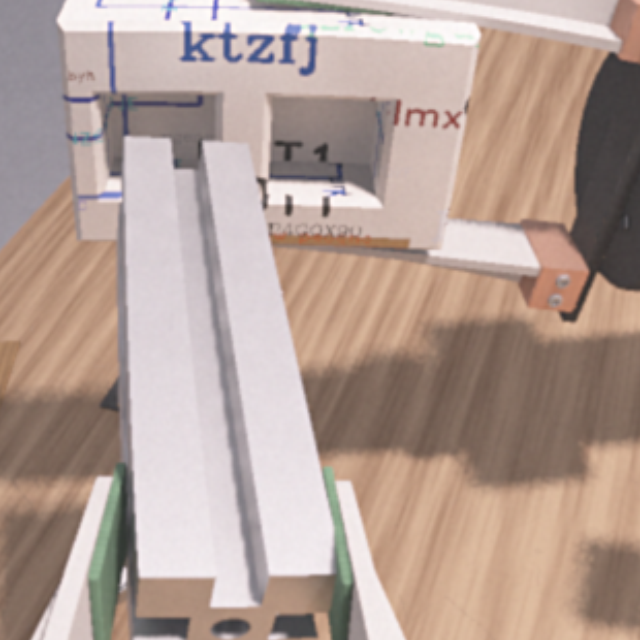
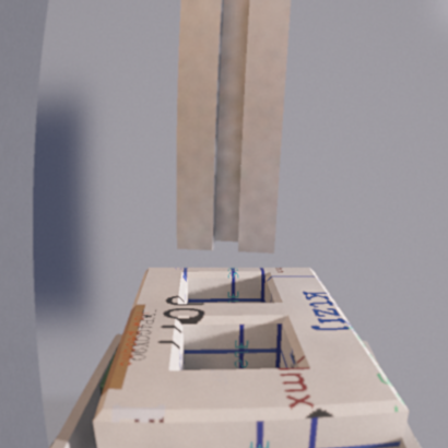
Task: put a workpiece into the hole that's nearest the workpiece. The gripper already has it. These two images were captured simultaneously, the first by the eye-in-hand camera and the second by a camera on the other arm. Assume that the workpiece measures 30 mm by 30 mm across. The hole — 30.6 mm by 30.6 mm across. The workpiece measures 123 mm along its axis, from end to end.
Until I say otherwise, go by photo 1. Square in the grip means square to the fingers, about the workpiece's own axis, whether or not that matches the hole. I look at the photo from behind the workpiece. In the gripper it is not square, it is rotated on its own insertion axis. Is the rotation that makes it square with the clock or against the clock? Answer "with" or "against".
against

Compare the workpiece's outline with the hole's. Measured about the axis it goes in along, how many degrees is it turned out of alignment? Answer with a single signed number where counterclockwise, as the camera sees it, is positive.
-7 degrees

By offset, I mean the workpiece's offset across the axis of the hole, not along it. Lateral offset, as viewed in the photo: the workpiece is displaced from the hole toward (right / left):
Right

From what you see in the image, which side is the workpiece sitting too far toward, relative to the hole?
The right

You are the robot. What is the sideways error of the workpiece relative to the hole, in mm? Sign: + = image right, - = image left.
+7.3 mm

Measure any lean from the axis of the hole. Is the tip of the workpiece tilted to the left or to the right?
The tip is tilted to the left.

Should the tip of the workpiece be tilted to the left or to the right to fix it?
The tip should be tilted to the right.

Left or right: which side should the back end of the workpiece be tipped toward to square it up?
Left
